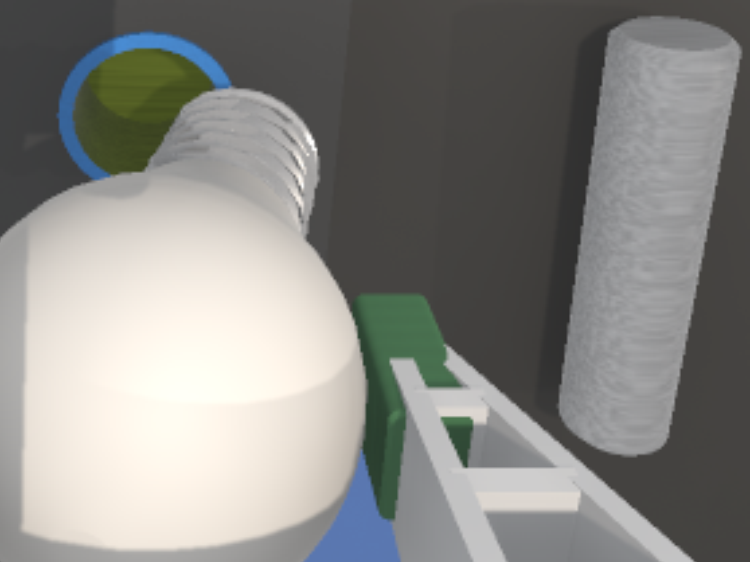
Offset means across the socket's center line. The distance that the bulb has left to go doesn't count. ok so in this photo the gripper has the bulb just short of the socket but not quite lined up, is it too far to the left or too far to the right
too far to the right
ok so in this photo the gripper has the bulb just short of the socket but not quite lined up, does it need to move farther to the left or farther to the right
farther to the left
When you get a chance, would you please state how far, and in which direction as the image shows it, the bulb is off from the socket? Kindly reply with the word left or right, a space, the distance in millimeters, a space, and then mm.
right 16 mm
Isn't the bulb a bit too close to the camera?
No
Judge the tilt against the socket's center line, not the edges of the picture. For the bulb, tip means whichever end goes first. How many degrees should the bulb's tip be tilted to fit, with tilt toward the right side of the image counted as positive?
-15°
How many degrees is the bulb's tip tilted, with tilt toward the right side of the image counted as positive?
15°
